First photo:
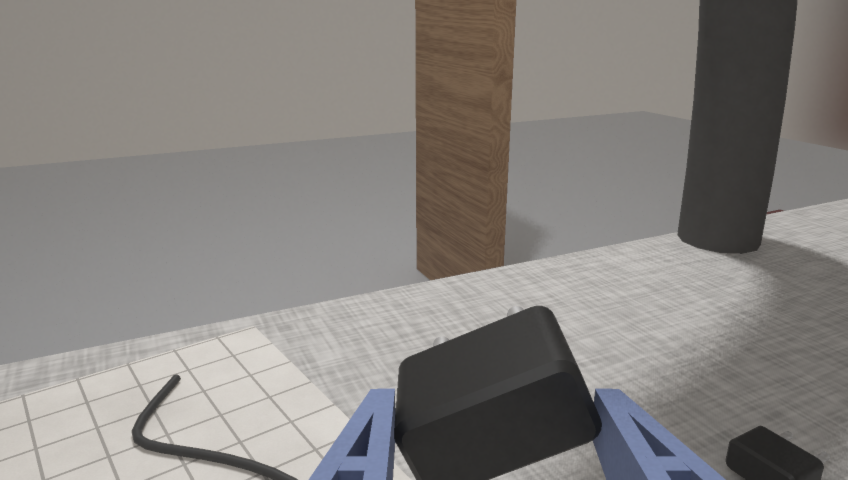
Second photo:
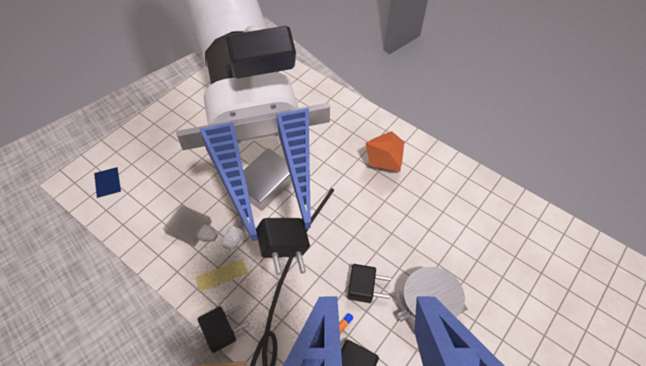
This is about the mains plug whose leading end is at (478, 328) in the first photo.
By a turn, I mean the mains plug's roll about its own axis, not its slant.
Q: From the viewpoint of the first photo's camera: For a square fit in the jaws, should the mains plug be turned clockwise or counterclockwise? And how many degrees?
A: Clockwise, 24°
